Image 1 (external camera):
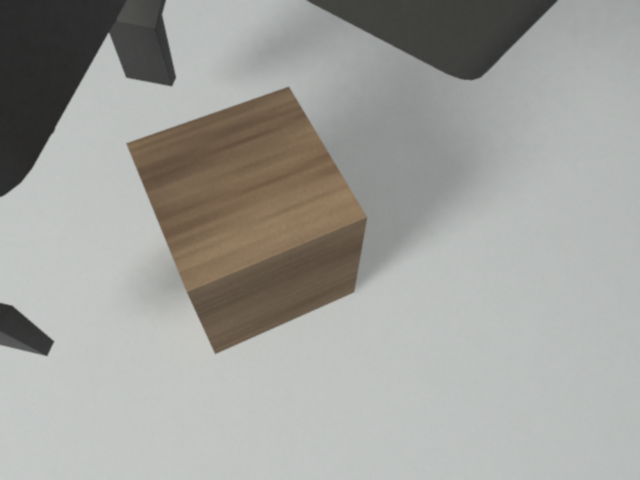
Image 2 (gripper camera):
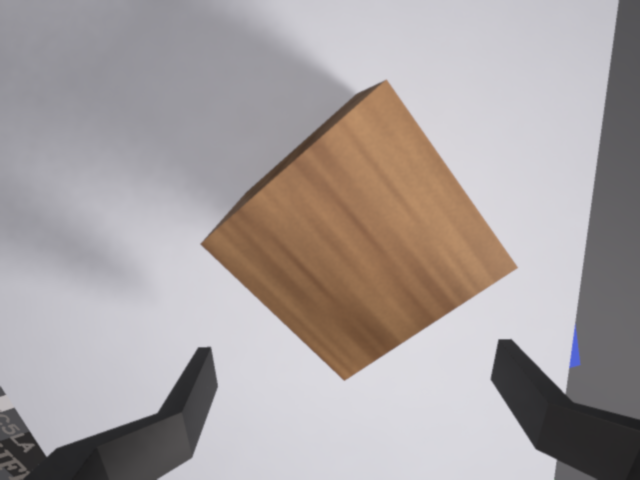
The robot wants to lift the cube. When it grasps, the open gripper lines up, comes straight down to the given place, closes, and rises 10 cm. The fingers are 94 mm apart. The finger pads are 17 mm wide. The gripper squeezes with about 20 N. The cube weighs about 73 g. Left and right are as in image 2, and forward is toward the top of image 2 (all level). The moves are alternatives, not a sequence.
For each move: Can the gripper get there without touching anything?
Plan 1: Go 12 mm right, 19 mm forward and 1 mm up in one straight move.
Yes
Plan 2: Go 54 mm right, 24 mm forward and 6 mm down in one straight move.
No
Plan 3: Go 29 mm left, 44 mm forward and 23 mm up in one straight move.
No
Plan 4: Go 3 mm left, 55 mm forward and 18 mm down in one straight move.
Yes
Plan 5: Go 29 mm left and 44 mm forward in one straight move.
No
